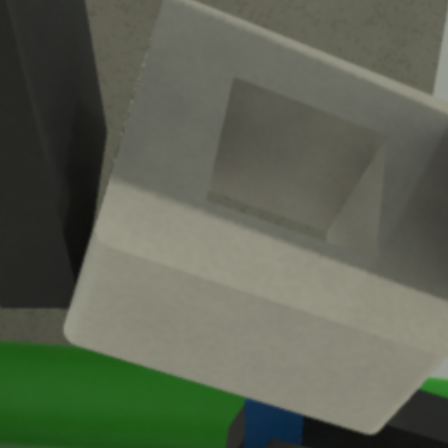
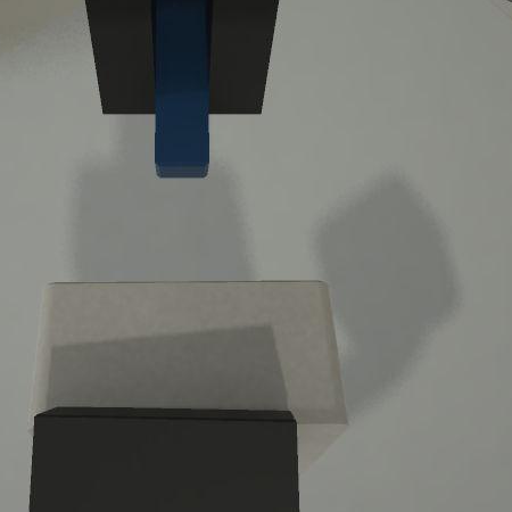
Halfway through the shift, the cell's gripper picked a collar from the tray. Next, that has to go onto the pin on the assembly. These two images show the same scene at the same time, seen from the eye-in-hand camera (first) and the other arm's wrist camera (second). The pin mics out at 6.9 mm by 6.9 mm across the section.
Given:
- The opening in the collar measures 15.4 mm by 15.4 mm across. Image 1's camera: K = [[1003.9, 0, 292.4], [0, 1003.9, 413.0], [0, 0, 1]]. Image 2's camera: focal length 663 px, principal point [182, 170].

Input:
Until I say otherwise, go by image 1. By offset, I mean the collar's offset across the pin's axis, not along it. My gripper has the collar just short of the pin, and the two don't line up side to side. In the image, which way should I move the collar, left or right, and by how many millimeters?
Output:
Right, 3.5 mm

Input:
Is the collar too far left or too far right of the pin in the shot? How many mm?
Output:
Left, 3.5 mm

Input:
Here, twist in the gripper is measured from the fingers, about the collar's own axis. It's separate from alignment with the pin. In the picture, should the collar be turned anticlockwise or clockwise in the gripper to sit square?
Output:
anticlockwise

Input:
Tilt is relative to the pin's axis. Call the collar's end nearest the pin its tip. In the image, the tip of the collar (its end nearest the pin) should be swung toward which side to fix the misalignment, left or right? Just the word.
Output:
right

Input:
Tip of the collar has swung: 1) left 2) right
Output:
1

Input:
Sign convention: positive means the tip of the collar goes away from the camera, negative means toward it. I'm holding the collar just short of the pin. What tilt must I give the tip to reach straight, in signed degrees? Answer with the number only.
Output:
-2
